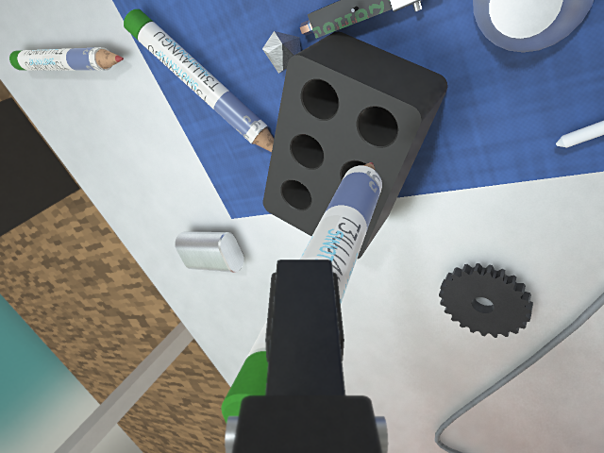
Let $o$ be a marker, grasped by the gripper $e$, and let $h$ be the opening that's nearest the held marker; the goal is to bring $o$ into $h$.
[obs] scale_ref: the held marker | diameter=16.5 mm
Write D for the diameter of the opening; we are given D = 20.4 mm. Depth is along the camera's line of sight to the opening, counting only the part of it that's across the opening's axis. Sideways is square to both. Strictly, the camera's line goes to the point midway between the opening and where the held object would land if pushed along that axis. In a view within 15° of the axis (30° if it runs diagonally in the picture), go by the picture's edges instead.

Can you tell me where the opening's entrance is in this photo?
(376, 127)

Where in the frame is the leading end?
(371, 163)

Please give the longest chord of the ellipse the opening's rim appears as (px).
42 px

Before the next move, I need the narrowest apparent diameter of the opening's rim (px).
37 px

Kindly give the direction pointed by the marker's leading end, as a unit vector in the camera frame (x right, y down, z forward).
[0.30, -0.51, 0.81]

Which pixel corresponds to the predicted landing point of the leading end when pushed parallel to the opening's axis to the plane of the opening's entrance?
(386, 145)

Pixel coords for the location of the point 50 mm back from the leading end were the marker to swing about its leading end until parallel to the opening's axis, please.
(321, 223)

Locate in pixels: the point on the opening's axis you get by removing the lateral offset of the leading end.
(360, 145)

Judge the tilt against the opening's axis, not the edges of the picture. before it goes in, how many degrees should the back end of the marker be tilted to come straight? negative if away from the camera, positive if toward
-12°

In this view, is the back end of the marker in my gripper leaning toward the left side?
No

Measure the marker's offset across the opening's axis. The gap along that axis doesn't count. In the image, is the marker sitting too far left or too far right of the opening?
Right

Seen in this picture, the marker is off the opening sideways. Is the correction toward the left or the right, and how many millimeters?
Toward the left, 9.4 mm

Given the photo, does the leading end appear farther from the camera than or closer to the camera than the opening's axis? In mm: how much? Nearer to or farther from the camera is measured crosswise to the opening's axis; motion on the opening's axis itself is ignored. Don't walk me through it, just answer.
Farther, 3.8 mm

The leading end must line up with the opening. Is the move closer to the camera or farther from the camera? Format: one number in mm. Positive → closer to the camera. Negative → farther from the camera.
3.8

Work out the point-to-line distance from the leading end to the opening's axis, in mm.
10.1 mm
